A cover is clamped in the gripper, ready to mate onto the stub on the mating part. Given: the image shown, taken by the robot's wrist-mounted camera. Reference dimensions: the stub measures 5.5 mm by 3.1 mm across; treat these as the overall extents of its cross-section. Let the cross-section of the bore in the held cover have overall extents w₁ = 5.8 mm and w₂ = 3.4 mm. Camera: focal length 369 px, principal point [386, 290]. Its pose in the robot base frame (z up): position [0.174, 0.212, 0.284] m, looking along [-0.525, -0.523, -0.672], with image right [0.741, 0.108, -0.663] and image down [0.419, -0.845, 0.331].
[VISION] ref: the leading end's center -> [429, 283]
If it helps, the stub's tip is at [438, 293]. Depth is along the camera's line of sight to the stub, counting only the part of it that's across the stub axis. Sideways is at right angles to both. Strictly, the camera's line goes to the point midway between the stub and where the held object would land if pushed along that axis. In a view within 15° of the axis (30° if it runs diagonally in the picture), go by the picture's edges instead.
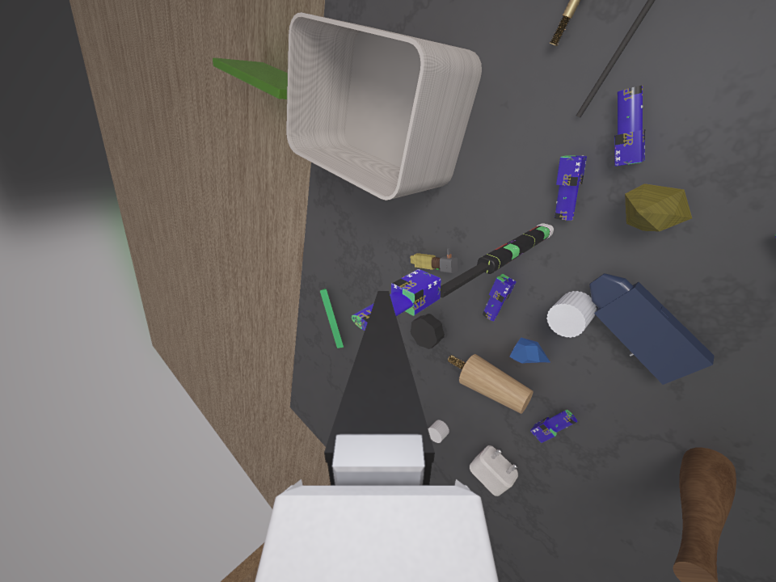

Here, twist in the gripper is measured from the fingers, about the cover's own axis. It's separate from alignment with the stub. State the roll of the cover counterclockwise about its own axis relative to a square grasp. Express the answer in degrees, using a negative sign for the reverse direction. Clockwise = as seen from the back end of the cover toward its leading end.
3

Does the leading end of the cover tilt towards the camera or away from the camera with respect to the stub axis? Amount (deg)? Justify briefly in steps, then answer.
If it were straight, the cover would be seen about 41° from end-on
It's seen about 48° from end-on
Its back end leans 48 - 41 = 7° away from the camera, so its leading end points towards the camera
Final answer: towards, 7°

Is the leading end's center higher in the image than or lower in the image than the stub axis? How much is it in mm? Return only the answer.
higher, 6.4 mm

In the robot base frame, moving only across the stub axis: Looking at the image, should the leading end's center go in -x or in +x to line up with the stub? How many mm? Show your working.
Move down in the image ≈ 6.4 mm, along [0.76, -0.65, 0.00]
Move away from the camera ≈ 7.1 mm, along [-0.65, -0.76, 0.00]
x: 6.4 × 0.76 + 7.1 × -0.65 = 0.2 mm
Final answer: +x, 0.2 mm

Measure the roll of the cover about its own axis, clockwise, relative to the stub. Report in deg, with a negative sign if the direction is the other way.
-3

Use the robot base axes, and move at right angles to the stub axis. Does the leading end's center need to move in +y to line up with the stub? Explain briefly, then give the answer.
Move down in the image ≈ 6.4 mm, along [0.76, -0.65, 0.00]
Move away from the camera ≈ 7.1 mm, along [-0.65, -0.76, 0.00]
y: 6.4 × -0.65 + 7.1 × -0.76 = -9.6 mm
Final answer: no

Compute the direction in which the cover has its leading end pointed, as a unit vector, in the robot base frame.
[0.06, 0.10, -0.99]

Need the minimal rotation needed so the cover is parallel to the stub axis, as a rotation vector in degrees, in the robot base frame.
[-6, 3, 0]

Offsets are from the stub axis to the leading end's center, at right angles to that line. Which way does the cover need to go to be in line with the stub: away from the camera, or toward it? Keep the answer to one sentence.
It needs to go away from the camera.

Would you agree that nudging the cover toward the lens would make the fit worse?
Yes

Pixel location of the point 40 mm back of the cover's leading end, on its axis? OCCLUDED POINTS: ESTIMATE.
[365, 321]

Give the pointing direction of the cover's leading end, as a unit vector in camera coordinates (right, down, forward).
[0.71, -0.39, 0.59]

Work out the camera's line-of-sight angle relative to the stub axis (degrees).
41°

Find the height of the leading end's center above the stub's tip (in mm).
10.8 mm

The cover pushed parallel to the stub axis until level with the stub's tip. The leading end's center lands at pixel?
[441, 276]

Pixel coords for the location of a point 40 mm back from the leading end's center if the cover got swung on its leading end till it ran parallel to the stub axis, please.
[369, 316]
